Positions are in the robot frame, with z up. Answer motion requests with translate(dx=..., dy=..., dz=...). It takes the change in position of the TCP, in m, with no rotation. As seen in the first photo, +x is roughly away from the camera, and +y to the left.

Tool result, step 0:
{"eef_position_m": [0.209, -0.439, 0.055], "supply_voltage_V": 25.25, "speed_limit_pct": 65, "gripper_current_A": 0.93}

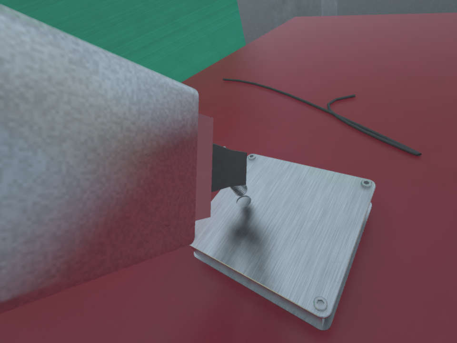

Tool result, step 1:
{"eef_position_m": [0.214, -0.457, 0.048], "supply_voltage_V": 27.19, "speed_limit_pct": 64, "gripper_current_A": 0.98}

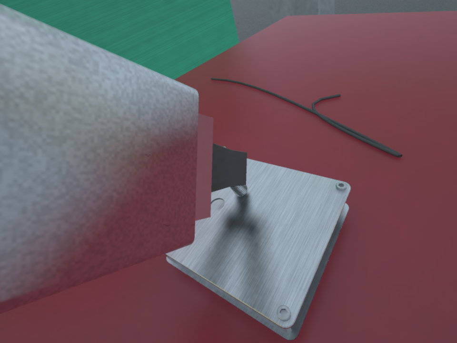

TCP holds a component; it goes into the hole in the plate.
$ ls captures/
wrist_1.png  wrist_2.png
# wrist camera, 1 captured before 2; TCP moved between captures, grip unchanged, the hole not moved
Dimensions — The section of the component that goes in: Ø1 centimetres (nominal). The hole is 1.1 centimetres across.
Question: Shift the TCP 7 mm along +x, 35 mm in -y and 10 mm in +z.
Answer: translate(dx=0.007, dy=-0.035, dz=0.010)

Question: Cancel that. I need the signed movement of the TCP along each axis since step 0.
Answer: [0.005, -0.018, -0.007]

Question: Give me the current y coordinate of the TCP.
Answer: -0.457 m
